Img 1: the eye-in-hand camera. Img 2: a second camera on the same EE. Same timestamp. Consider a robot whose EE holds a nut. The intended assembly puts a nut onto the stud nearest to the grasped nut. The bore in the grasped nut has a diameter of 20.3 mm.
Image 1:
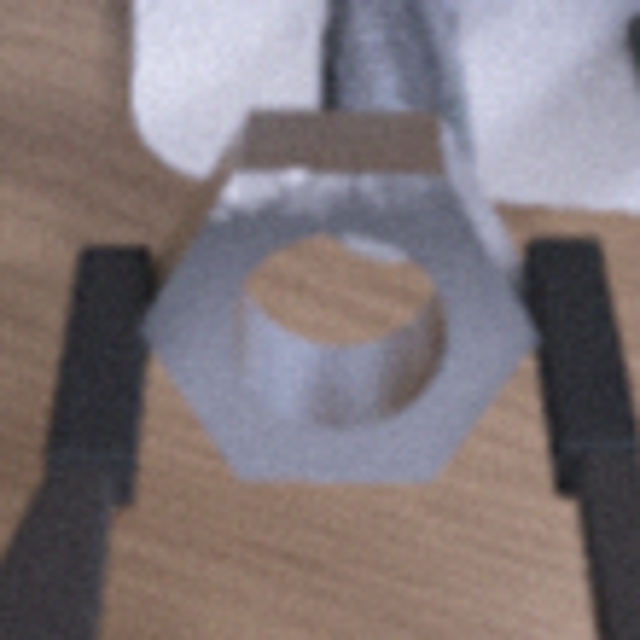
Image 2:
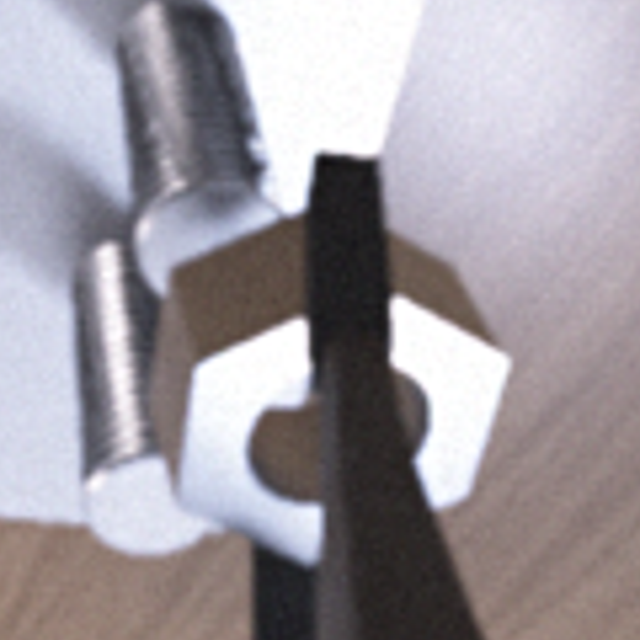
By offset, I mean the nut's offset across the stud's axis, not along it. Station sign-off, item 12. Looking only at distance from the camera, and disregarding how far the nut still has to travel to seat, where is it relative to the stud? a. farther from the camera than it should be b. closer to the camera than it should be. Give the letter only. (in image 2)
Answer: b

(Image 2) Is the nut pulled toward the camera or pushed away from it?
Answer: pulled

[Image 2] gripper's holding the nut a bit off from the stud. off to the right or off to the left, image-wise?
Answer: to the right

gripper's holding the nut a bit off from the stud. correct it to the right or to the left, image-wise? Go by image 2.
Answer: to the left

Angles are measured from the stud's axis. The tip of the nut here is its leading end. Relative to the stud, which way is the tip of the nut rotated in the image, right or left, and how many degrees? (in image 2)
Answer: Left, 5 degrees

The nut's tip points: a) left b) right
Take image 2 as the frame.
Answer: a

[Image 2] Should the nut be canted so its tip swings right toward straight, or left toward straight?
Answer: Right
